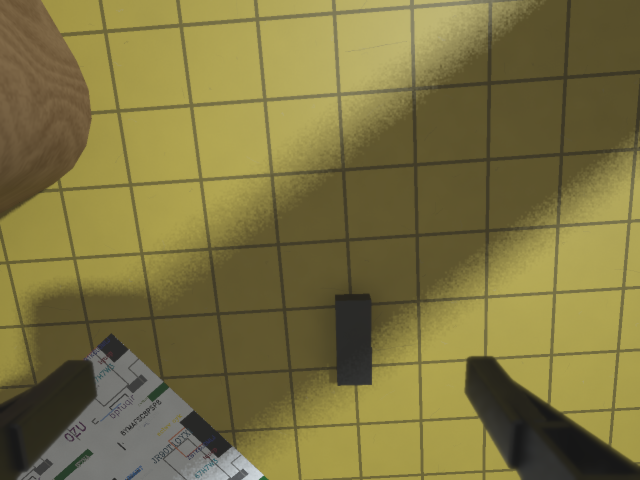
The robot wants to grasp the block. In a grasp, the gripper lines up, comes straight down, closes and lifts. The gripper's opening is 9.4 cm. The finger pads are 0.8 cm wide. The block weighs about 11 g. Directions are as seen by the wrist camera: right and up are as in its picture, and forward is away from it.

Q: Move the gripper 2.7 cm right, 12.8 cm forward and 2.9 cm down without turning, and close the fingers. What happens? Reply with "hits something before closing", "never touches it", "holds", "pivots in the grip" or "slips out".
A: never touches it

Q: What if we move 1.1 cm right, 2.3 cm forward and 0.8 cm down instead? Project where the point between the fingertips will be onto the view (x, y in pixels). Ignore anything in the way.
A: [321, 379]

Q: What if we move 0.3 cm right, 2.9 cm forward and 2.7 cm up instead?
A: [298, 262]
